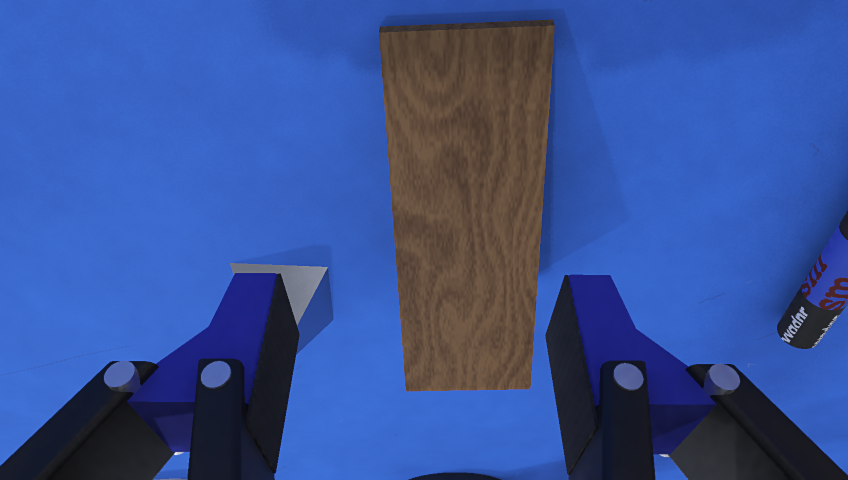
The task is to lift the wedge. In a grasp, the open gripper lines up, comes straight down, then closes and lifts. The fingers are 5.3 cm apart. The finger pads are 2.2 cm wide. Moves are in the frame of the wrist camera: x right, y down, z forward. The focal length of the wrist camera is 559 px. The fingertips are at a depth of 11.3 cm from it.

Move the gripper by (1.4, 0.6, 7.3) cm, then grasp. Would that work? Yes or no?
Yes

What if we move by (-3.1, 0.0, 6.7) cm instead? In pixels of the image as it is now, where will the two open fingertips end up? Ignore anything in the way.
(244, 281) and (409, 282)

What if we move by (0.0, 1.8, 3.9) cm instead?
(325, 355) and (520, 356)

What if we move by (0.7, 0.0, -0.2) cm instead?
(322, 307) and (590, 308)

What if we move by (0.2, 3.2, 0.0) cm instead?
(303, 463) and (566, 465)

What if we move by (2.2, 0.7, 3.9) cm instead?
(408, 314) and (603, 315)

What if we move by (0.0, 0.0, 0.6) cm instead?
(297, 302) and (547, 303)
